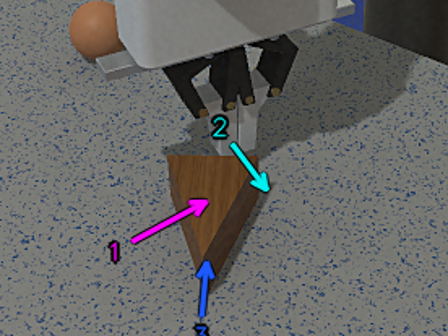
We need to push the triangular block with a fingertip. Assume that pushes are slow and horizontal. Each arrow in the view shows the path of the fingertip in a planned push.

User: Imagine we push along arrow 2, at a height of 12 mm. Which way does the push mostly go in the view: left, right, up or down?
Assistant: down

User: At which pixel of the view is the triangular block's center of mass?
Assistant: (210, 207)

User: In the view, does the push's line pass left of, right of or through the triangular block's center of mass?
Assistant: Right of it

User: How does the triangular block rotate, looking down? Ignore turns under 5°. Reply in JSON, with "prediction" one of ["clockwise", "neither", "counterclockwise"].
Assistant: {"prediction": "clockwise"}
